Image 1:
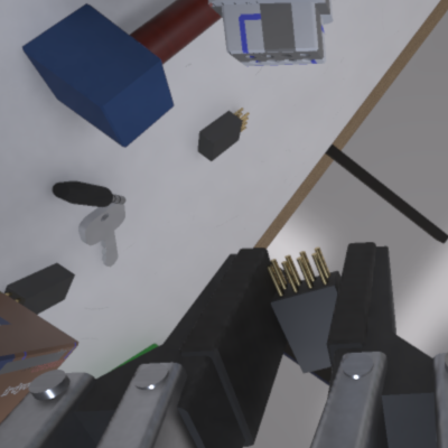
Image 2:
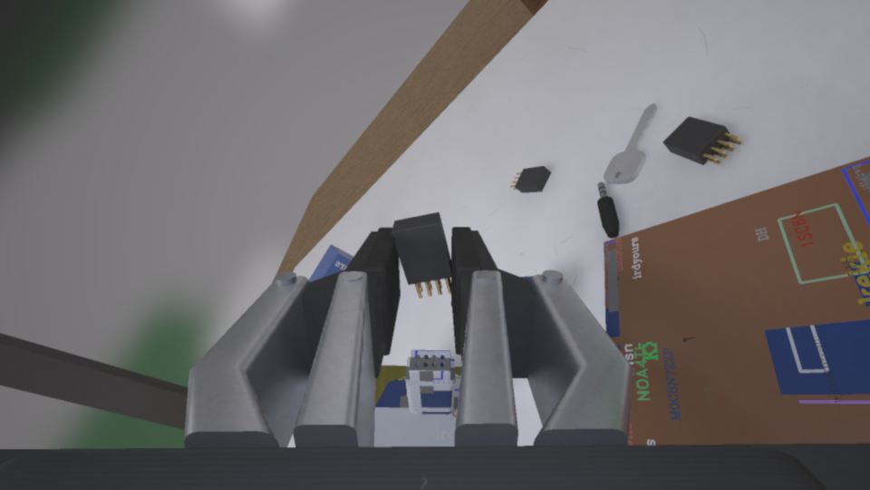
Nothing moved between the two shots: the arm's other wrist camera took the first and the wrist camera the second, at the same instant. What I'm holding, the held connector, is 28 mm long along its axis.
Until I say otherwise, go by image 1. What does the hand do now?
Swing the held connector's tail end 16° left and 10° towards the camera, pivoting on its tip. Move the held connector 1.3 mm right and 4.8 mm towards the camera. Then slide it straight in.

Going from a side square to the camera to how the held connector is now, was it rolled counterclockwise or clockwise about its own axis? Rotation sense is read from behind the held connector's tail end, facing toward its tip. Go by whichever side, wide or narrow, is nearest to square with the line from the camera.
Counterclockwise
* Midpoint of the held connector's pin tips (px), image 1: (293, 256)
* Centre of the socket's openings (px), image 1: (279, 58)
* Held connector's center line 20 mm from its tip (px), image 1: (324, 330)
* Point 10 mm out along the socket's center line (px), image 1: (284, 111)
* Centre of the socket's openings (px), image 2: (430, 360)
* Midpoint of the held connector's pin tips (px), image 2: (435, 291)
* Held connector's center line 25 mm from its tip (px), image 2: (417, 229)
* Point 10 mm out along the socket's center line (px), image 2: (429, 348)
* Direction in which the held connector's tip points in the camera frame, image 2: [0.22, 0.84, 0.49]
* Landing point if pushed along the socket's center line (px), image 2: (436, 351)
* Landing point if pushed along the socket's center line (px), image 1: (273, 65)

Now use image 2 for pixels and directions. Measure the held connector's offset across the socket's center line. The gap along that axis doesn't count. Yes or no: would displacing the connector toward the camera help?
Yes

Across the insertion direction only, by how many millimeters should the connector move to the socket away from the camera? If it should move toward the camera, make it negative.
-4.2 mm
